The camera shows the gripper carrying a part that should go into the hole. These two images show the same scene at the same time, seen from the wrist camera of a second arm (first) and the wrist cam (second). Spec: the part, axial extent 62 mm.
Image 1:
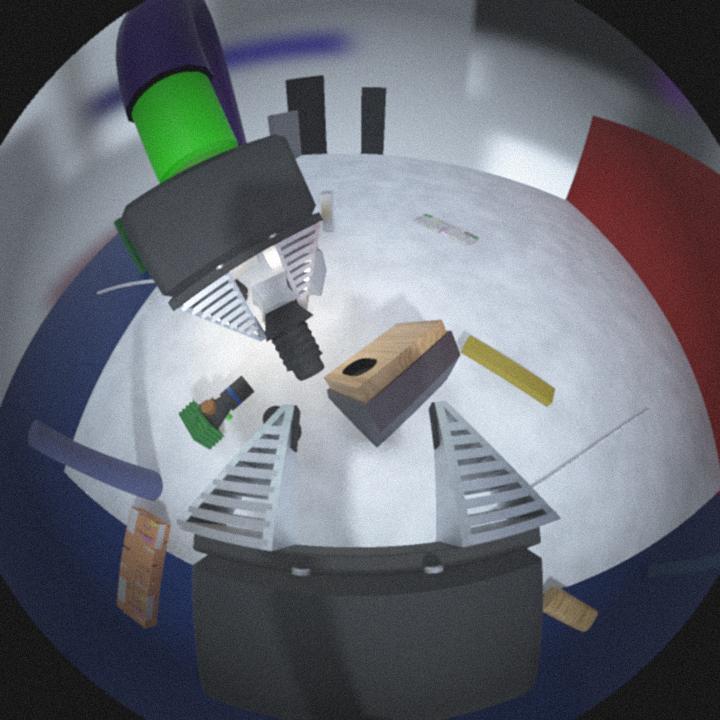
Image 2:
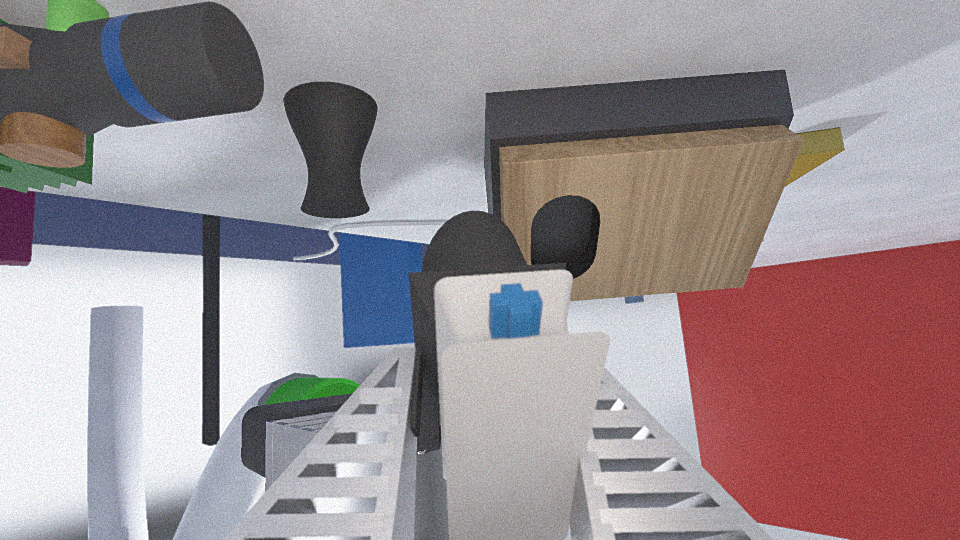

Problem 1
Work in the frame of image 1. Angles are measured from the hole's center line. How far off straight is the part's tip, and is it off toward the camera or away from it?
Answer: 7.6°, toward the camera
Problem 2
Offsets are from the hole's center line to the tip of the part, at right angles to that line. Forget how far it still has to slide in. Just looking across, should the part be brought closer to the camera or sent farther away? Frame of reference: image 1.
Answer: farther away
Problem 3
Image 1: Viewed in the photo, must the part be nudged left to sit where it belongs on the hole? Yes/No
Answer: No
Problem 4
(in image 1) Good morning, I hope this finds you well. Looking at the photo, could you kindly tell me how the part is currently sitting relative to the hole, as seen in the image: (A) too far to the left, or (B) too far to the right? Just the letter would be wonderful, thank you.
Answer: A
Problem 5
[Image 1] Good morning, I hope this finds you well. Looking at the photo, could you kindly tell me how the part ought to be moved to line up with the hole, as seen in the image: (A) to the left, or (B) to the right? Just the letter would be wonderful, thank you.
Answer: B
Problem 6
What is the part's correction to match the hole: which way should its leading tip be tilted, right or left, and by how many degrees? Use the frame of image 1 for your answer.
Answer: Right, 3.2 degrees
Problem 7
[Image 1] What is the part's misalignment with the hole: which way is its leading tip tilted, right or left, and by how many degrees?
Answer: Left, 3.2 degrees
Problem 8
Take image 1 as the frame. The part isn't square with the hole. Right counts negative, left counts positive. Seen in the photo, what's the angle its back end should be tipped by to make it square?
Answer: 3.2°
